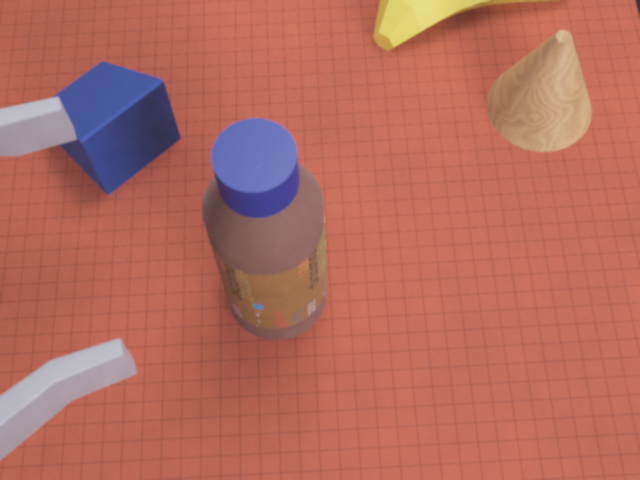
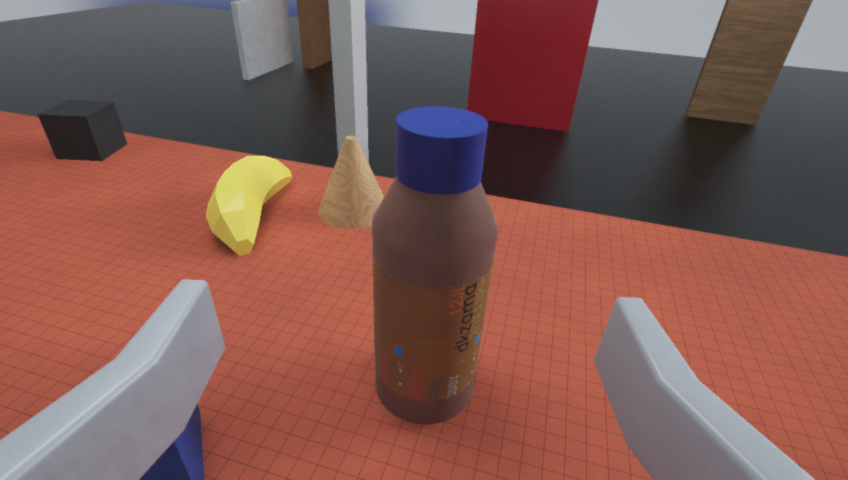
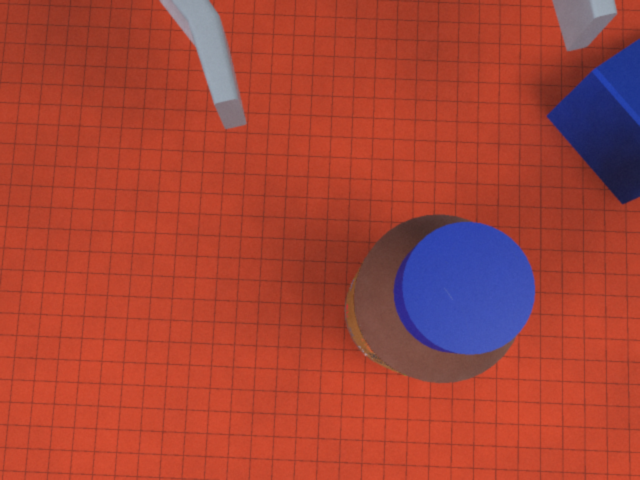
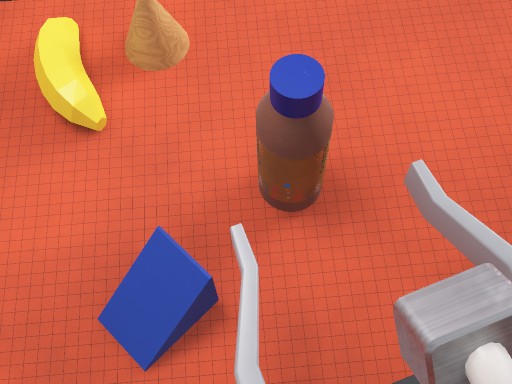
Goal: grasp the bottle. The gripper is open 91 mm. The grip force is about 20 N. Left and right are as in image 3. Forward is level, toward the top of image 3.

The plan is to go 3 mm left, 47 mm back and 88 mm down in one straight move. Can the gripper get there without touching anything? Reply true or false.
false
